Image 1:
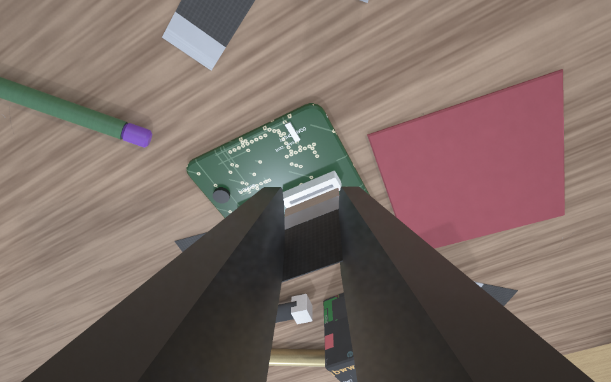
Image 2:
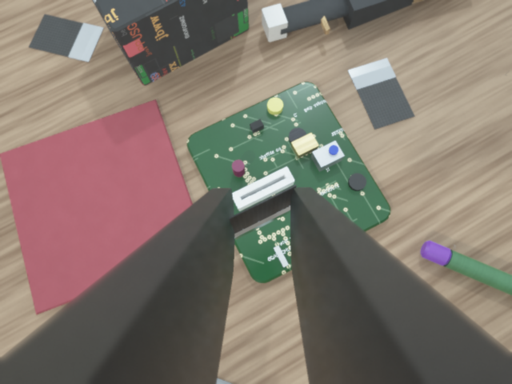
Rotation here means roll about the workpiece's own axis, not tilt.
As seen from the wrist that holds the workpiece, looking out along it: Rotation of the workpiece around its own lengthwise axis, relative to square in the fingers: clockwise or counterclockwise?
counterclockwise

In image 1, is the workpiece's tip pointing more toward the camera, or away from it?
away

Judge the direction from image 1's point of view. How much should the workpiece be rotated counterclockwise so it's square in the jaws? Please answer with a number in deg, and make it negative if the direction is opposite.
-27

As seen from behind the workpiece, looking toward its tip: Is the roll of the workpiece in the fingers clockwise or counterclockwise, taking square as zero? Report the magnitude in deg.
counterclockwise, 27°

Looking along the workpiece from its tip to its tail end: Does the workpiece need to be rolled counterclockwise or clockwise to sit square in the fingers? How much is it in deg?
counterclockwise, 27°
